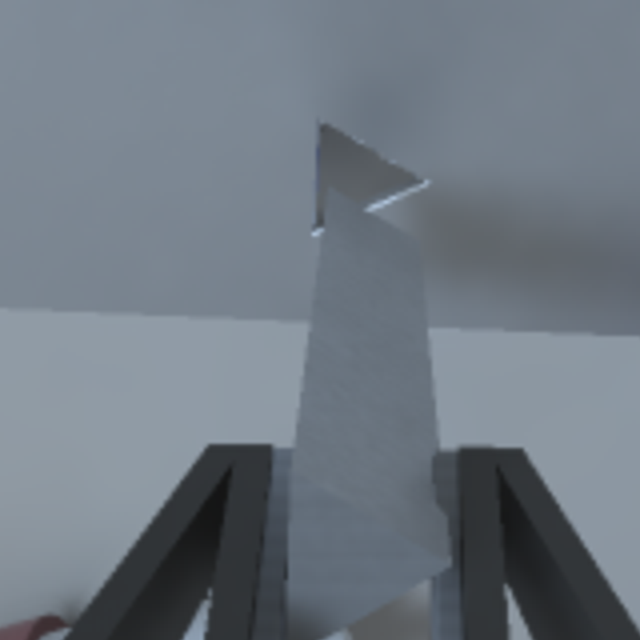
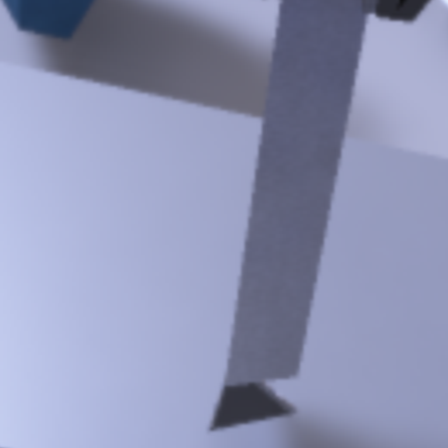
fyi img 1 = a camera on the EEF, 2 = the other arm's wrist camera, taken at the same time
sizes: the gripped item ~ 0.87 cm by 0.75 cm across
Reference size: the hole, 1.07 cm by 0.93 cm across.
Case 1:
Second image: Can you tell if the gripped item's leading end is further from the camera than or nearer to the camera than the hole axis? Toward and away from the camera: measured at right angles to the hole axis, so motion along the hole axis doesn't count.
Nearer
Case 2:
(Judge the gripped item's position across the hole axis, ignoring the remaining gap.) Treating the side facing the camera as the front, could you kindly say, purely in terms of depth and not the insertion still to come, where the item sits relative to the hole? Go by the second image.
In front of it
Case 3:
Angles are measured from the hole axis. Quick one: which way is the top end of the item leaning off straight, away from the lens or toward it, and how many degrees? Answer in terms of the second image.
Away from the lens, 17°
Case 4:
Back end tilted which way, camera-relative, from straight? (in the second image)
Away from the camera.
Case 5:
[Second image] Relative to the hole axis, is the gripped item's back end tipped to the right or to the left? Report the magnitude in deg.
3° right
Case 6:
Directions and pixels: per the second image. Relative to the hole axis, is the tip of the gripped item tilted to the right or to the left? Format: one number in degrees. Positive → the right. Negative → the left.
-3
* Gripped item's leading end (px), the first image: (357, 240)
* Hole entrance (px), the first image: (353, 179)
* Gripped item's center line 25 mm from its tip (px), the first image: (352, 345)
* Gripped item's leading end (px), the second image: (253, 367)
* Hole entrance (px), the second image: (247, 399)
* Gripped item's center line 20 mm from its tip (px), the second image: (279, 213)
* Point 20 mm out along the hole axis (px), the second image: (256, 294)
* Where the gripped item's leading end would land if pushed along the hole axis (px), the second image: (250, 405)
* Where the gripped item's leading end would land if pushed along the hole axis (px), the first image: (360, 188)
